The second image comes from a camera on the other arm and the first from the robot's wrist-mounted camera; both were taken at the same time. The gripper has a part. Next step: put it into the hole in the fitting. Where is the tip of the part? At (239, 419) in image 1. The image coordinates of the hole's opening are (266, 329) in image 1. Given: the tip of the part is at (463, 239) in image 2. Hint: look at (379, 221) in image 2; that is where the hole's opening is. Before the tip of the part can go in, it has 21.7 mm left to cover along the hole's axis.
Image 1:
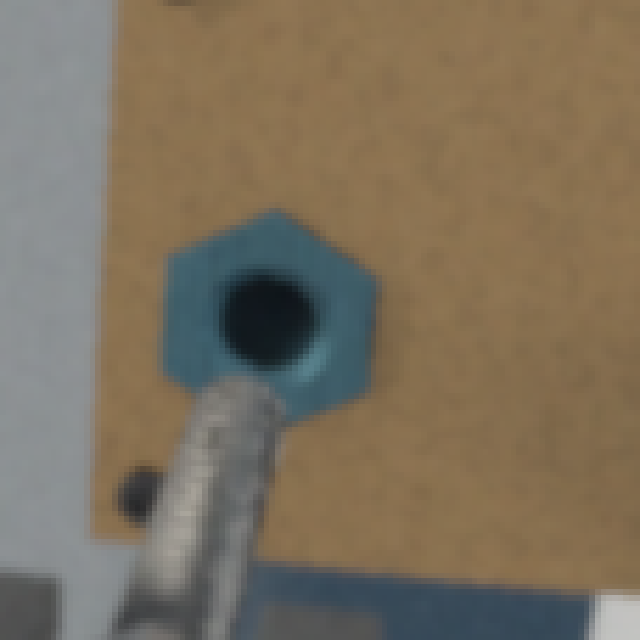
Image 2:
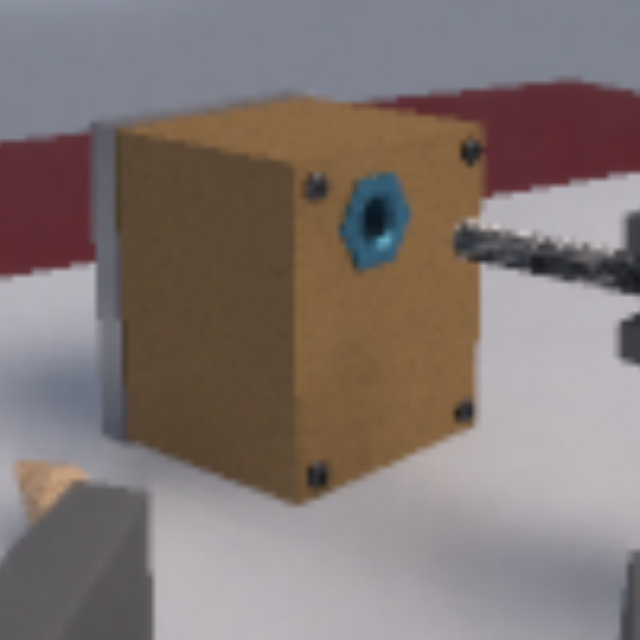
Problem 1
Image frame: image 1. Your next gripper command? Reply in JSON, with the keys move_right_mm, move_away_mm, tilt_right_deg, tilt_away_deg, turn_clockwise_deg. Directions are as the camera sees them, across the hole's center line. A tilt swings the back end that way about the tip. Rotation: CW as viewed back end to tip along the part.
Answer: {"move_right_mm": 0.1, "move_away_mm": 0.4, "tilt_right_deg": 0, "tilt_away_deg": 0, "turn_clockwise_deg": 0}
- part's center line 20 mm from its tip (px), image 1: (205, 527)
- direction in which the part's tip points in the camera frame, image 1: [0.04, -0.26, 0.96]
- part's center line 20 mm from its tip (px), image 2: (546, 256)
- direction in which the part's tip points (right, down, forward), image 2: [-0.83, -0.15, 0.53]
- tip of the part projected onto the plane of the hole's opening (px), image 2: (380, 221)
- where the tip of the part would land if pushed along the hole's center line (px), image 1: (267, 324)
